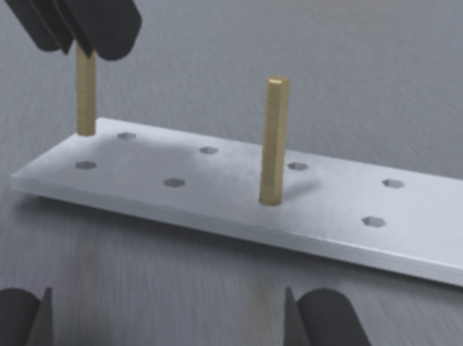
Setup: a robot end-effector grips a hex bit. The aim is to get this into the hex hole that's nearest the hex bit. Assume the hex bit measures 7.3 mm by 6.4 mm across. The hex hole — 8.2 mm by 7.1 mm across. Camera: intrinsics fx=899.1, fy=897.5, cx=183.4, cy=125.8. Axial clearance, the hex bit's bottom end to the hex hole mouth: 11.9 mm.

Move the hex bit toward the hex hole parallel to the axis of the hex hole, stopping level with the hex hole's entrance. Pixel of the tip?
(86, 166)
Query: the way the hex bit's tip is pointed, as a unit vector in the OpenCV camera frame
[-0.03, 0.94, 0.35]
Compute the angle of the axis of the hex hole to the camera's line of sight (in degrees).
67°
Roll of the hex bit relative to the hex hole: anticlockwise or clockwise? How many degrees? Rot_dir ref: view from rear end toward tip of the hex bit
Can't tell exactly from this view: probably between 10° clockwise and 19° anticlockwise. I'd look again from closer, or from another side.
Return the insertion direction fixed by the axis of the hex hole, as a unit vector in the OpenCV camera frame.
[-0.03, 0.94, 0.35]
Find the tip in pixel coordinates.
(86, 133)
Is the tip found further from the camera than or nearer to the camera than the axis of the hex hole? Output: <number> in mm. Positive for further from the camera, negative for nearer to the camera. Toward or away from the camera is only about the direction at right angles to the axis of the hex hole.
-1.0
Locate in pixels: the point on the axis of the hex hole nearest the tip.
(85, 132)
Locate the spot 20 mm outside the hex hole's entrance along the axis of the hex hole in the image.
(85, 110)
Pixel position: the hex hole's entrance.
(85, 165)
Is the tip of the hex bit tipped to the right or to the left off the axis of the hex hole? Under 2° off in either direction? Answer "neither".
neither
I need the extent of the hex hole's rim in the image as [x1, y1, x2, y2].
[75, 161, 96, 169]
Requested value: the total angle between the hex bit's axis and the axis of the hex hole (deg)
0°
